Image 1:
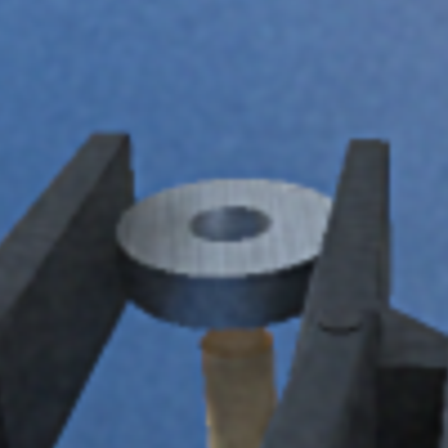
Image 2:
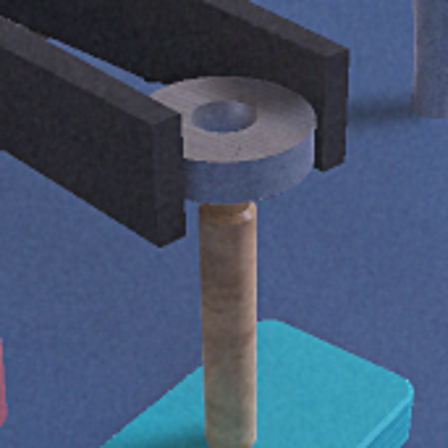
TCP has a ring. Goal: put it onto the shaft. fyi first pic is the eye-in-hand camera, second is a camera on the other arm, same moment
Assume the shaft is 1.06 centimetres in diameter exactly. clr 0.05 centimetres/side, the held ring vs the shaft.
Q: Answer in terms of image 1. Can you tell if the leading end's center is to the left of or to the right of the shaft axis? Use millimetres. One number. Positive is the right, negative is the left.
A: +0.1
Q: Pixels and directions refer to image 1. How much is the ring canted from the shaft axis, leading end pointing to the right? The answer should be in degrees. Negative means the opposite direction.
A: 0
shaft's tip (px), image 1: [236, 333]
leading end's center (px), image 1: [233, 276]
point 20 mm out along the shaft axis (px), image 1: [228, 206]
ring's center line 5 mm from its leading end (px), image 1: [231, 244]
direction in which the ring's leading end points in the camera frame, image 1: [-0.01, 0.96, 0.29]
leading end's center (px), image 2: [224, 157]
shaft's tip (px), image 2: [227, 203]
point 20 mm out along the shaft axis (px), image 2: [225, 104]
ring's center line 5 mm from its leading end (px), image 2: [224, 132]
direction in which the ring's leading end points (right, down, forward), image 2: [-0.01, 0.79, 0.62]
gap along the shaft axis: 9.5 mm
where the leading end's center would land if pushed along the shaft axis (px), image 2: [224, 203]
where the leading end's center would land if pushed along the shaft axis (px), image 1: [237, 334]
